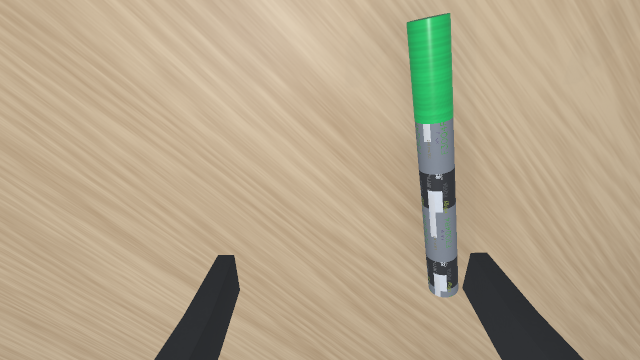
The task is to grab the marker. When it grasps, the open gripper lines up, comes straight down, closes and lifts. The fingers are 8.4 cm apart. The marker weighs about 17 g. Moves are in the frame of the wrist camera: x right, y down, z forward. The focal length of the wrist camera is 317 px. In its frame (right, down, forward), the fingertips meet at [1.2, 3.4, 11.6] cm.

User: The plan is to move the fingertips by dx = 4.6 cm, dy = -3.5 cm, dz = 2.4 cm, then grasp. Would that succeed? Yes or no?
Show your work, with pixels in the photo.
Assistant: Open fingertips: [355, 178] and [545, 176]
Their height above the table: 1.8 cm
Way in: clear.
Between the pads: nothing. They close 0.2 cm short of it.
Answer: No

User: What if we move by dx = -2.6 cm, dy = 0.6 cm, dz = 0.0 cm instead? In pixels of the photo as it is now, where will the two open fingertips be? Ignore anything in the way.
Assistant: [166, 289] and [395, 287]

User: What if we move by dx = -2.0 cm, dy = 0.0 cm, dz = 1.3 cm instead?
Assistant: [197, 263] and [402, 261]

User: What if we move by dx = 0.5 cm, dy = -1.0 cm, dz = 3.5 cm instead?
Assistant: [267, 230] and [443, 228]

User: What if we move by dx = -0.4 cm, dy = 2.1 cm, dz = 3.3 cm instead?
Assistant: [247, 297] and [425, 296]

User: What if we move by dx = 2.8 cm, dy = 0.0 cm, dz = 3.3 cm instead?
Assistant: [314, 252] and [493, 251]

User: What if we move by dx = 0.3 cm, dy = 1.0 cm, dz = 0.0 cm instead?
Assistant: [244, 300] and [473, 299]
